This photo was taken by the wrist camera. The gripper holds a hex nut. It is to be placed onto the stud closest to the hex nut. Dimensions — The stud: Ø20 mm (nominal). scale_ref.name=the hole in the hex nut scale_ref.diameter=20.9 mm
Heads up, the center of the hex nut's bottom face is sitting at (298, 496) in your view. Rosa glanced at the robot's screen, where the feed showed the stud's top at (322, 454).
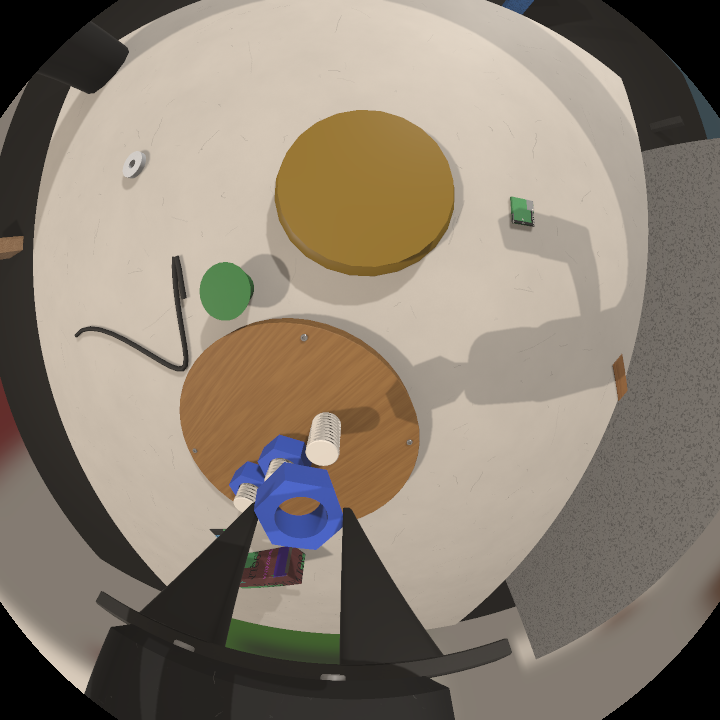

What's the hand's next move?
Swing the hex nut's tail end 10° to the left and 19° away from the viewer, pivoting on its leading end. Move the hex nut 7.8 mm to the right and 5.3 mm away from the viewer. Then guide it straight on.

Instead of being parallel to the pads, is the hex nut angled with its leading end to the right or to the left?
left

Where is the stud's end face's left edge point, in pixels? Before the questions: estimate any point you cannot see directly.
(306, 450)

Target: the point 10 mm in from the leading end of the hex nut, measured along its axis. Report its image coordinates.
(300, 509)

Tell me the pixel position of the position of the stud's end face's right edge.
(337, 456)

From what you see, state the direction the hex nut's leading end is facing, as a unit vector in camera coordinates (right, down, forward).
[-0.26, -0.05, 0.96]

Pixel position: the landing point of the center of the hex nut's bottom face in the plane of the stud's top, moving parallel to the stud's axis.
(309, 444)
